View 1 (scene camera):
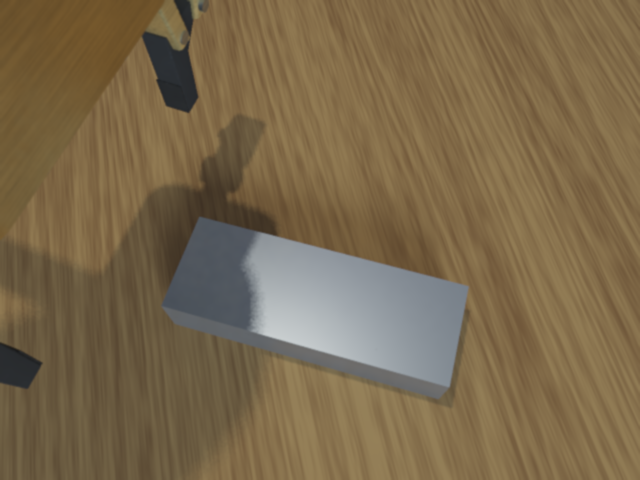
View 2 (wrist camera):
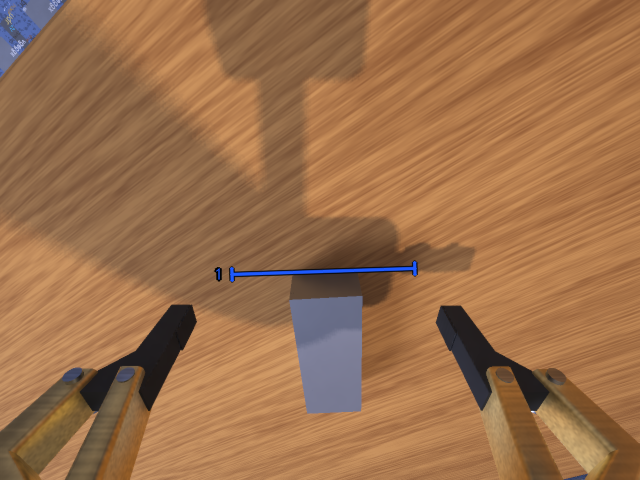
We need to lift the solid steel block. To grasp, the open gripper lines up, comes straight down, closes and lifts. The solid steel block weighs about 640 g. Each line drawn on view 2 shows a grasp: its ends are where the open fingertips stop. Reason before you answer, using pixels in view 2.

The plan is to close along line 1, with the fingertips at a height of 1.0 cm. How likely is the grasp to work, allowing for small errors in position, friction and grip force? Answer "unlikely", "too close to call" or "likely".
Open fingertips: (231, 274) and (414, 268)
Way in: clear.
Between the pads: nothing. They close 0.4 cm to the side of it.
Answer: unlikely
